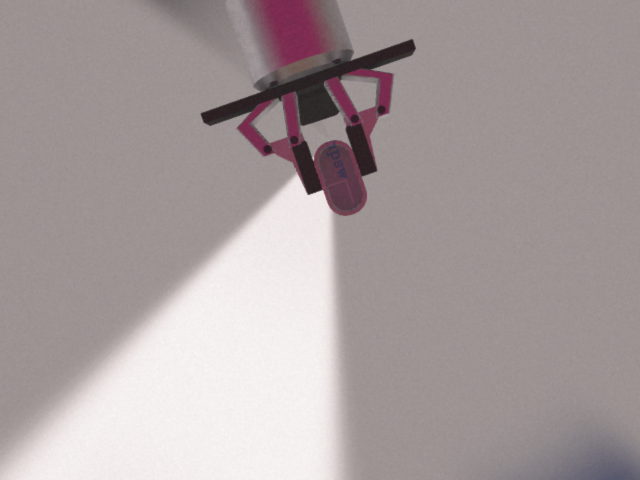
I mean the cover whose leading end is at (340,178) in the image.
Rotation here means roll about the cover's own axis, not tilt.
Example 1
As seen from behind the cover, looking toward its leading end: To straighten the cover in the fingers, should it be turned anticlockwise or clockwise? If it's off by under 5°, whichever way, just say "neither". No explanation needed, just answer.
neither
